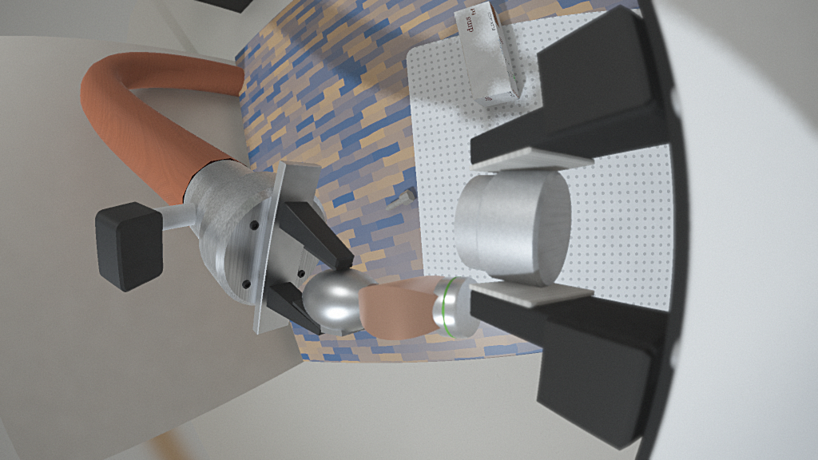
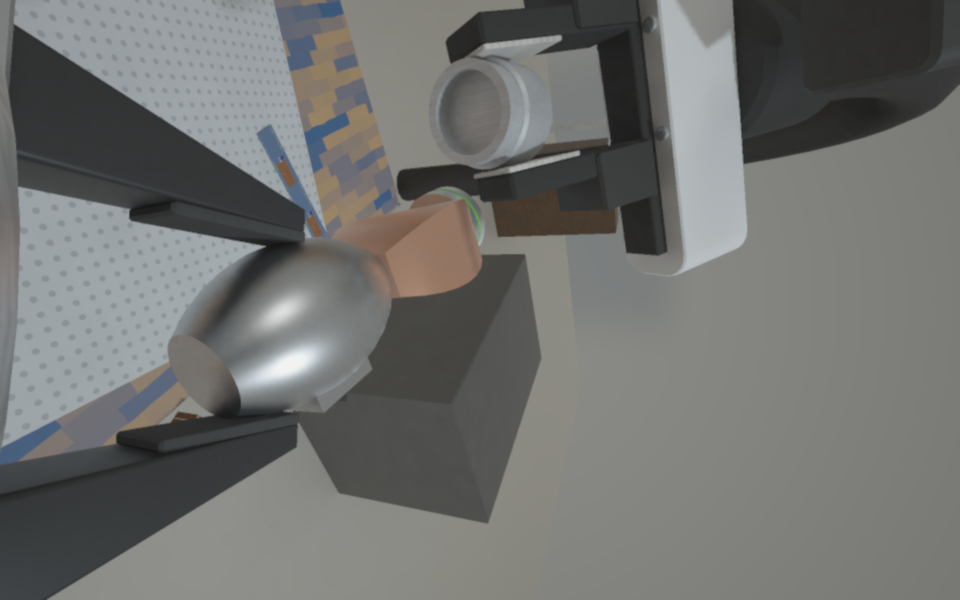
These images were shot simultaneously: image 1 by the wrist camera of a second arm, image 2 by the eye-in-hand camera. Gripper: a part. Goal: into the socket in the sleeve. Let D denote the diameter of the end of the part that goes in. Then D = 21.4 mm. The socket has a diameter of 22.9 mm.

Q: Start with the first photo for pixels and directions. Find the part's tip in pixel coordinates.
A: (470, 307)
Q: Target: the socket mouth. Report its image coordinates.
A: (481, 222)
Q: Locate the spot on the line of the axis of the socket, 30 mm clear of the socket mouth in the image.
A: (407, 214)
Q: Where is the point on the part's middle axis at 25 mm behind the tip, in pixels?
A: (410, 304)
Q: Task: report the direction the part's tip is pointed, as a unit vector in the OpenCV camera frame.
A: [0.80, -0.08, -0.59]
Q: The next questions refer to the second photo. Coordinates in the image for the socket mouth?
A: (467, 113)
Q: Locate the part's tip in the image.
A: (453, 221)
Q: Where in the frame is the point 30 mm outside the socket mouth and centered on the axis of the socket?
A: (393, 106)
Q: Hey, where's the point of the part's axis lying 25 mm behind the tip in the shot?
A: (408, 250)
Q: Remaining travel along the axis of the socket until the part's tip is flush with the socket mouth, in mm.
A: 5 mm
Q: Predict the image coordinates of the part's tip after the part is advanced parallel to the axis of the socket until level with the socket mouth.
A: (463, 219)
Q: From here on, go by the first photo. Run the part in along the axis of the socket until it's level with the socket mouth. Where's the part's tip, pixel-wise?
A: (483, 311)
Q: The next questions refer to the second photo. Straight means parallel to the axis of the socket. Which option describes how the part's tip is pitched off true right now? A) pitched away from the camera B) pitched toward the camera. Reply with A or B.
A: A
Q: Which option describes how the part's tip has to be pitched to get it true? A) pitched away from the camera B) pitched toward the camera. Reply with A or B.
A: B
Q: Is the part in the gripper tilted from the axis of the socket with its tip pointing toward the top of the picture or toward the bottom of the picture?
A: Up
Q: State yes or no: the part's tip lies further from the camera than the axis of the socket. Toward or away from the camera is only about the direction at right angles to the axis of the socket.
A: Yes
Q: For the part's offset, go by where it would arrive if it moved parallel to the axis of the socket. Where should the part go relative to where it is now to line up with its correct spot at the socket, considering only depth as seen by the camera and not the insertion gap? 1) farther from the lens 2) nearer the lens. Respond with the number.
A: 2
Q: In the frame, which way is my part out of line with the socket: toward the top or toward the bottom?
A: bottom
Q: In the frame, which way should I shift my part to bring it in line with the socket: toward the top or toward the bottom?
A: top
